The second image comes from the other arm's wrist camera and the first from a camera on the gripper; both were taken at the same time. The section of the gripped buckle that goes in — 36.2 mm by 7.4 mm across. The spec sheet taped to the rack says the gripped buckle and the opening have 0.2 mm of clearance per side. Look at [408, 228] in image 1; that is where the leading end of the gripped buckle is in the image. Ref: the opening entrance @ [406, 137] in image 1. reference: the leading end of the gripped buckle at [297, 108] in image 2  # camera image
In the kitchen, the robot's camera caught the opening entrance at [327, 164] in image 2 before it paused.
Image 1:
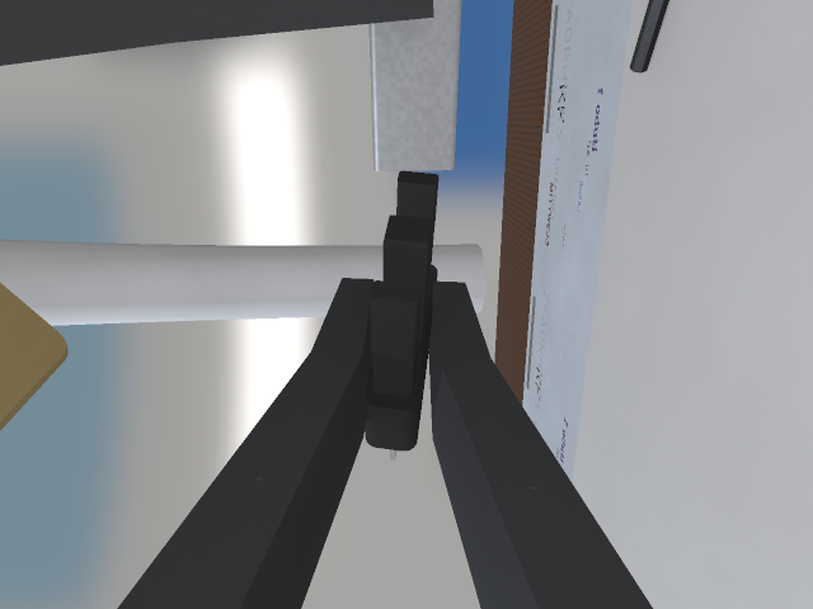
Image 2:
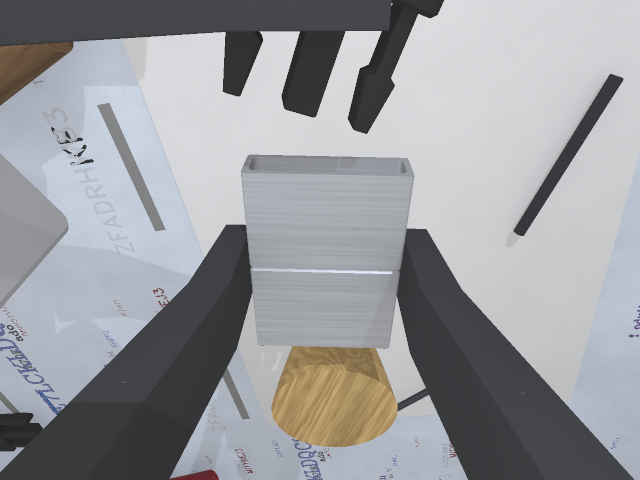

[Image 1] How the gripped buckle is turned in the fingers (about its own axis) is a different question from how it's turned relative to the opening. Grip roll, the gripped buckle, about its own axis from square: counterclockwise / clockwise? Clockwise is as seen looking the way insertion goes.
counterclockwise

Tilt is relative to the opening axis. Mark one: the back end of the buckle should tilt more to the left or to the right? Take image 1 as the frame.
right

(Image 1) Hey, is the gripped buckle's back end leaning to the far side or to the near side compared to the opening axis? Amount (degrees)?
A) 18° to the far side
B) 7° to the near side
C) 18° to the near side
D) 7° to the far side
A

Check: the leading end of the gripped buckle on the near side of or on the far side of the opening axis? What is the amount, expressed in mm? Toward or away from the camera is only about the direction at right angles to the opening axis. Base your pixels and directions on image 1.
6.9 mm to the near side

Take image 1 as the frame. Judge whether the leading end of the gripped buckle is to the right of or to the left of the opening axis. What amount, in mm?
0.3 mm right

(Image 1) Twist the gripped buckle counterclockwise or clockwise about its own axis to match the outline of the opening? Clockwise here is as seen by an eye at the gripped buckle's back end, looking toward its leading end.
clockwise

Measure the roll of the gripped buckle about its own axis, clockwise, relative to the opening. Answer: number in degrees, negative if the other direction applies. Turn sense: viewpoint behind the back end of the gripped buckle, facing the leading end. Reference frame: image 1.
-10
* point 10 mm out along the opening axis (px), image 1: [406, 196]
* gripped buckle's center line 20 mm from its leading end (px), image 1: [405, 308]
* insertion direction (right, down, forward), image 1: [0.00, -0.87, -0.50]
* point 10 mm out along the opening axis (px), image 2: [328, 123]
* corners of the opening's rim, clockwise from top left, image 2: [253, 156], [402, 160], [407, 173], [247, 170]
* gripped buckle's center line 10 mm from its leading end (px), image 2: [312, 62]
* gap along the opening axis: 13.2 mm
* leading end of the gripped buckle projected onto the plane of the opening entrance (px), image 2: [298, 164]
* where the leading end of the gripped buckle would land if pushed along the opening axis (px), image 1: [408, 147]

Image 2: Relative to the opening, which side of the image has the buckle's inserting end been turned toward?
Left

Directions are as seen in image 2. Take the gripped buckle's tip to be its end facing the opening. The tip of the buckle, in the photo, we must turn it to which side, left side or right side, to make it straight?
right
